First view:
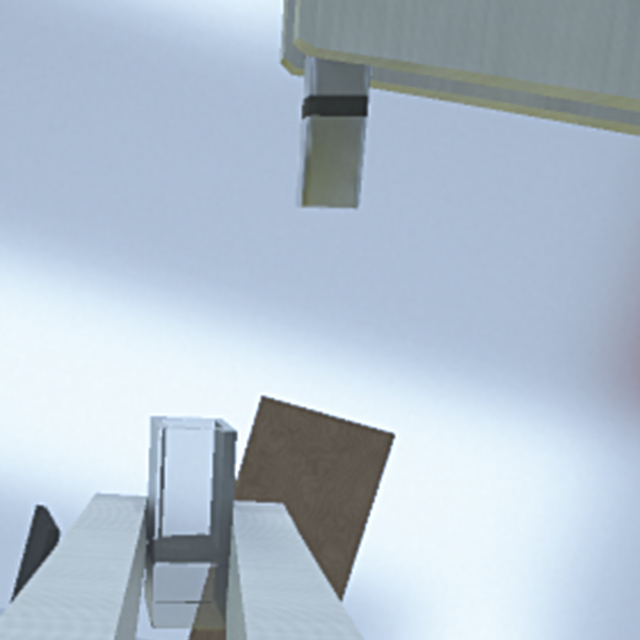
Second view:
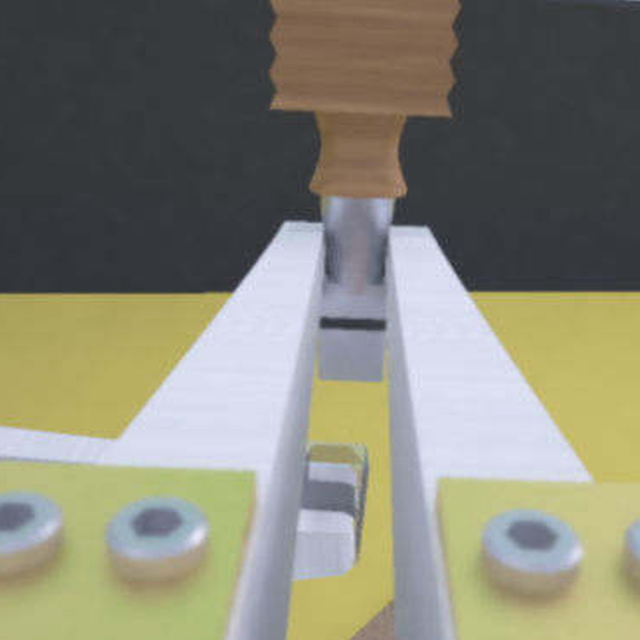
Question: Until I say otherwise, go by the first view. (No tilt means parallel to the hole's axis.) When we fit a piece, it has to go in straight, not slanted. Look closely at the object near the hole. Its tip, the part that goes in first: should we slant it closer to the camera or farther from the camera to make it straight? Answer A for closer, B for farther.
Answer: A
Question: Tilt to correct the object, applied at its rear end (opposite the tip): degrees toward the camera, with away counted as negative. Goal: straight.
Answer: -3°
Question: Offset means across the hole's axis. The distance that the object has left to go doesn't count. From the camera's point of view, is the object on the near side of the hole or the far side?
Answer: The far side.
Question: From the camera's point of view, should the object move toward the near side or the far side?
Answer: Toward the near side.
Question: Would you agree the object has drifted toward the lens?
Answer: No
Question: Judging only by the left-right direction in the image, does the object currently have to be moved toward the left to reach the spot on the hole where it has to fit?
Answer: Yes
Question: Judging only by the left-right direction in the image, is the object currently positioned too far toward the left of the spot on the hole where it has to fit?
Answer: No
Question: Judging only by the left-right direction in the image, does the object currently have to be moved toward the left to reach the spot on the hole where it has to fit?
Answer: Yes
